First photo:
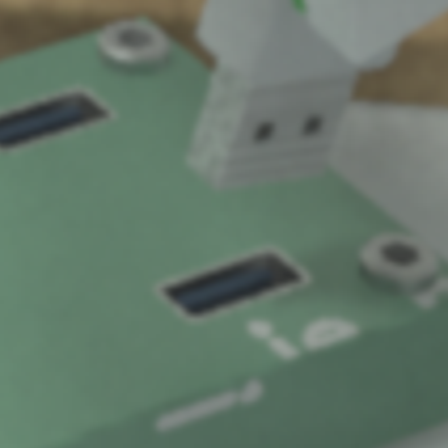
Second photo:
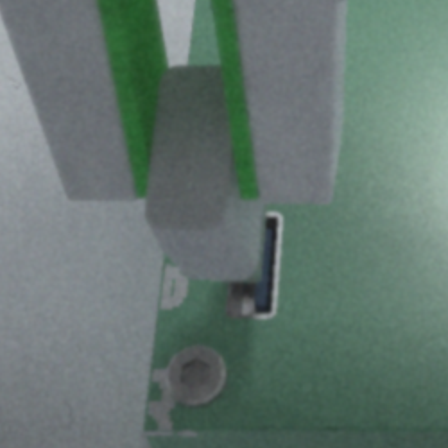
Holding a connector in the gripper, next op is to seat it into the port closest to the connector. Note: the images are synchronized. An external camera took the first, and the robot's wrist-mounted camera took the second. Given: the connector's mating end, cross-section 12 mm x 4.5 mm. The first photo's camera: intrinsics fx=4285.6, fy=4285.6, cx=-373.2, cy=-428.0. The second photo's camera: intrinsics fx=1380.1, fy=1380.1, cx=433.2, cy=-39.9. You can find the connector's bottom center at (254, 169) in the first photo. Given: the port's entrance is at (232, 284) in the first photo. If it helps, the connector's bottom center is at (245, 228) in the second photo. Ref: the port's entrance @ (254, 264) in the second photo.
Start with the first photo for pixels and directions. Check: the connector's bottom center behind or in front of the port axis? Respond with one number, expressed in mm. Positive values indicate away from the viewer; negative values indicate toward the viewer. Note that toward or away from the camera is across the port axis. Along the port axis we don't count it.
1
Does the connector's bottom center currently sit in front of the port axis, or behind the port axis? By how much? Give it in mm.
Behind, 1 mm
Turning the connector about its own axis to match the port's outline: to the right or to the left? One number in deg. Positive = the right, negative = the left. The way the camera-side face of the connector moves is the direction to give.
2
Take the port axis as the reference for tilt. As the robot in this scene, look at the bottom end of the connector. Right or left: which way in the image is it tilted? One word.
left
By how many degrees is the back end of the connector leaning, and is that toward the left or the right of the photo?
10°, toward the right.
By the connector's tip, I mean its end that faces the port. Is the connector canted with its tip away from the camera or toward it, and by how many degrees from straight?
Tip toward the camera, 4°
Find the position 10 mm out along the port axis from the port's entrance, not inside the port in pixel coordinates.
(244, 188)
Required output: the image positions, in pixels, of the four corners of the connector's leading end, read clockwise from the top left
(183, 162), (292, 147), (324, 176), (214, 192)
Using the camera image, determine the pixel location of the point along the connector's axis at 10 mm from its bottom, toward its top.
(286, 71)
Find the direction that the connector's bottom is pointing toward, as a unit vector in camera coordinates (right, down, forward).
[-0.21, 0.89, 0.41]
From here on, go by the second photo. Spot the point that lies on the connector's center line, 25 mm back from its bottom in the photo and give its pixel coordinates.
(201, 160)
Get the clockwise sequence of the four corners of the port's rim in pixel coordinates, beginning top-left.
(238, 215), (279, 215), (272, 315), (229, 314)
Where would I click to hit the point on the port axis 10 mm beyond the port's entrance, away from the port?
(247, 228)
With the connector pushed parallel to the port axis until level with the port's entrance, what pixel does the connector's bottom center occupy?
(254, 270)
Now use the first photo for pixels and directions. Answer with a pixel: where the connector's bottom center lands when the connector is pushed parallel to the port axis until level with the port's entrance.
(239, 282)
